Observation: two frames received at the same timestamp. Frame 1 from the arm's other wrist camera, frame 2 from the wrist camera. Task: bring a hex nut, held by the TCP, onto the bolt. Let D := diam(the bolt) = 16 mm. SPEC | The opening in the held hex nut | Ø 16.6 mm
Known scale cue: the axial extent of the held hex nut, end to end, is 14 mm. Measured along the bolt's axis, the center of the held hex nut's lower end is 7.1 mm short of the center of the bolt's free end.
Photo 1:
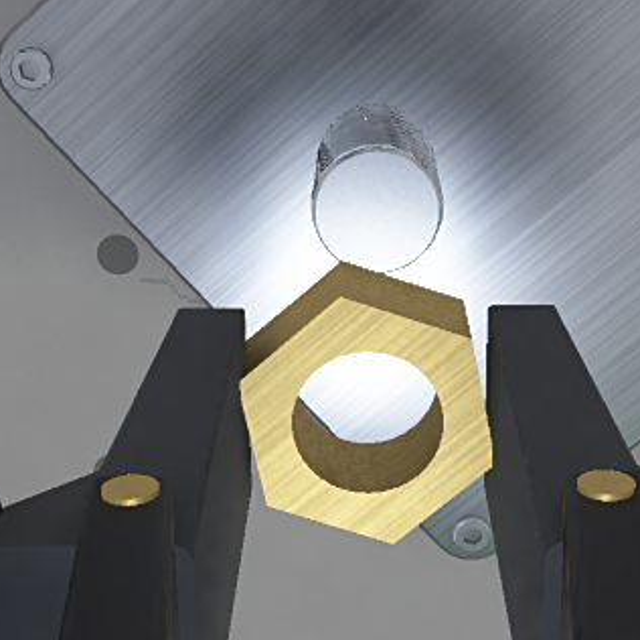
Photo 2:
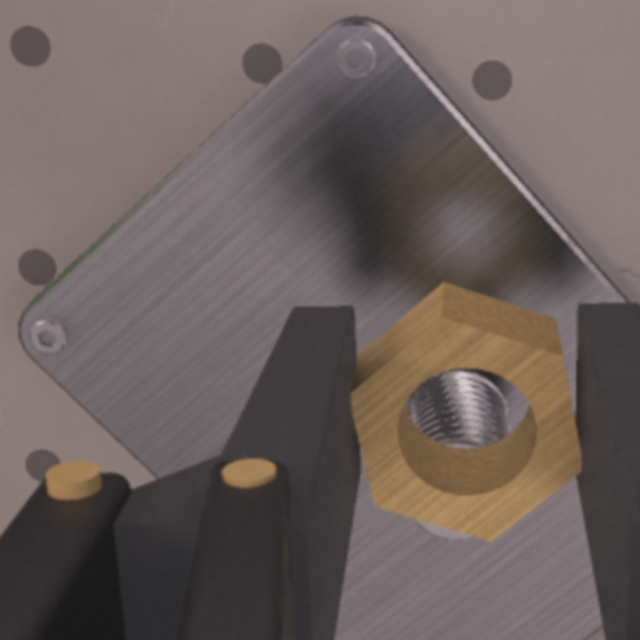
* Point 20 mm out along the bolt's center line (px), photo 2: (457, 564)
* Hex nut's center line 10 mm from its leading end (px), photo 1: (367, 411)
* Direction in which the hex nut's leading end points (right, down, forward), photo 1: [0.00, -0.34, 0.94]
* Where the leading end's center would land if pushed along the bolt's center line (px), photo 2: (466, 369)
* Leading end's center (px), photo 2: (467, 389)
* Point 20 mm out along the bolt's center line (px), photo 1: (379, 262)

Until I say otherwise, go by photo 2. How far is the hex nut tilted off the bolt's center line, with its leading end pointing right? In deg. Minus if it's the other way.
0
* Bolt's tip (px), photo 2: (457, 491)
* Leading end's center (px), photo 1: (366, 378)
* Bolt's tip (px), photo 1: (377, 212)

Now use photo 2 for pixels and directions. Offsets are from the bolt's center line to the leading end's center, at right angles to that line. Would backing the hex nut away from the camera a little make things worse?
No

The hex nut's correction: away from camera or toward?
Away from the camera.
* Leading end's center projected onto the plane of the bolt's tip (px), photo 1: (366, 356)

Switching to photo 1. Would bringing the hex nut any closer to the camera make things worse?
No
